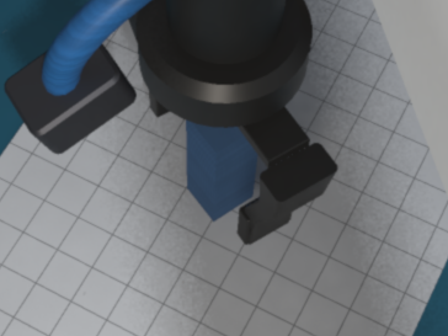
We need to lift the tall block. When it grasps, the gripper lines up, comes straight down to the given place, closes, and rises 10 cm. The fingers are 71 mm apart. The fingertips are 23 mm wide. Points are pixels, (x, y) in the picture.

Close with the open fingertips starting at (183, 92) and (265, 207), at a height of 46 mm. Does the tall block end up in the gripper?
Yes
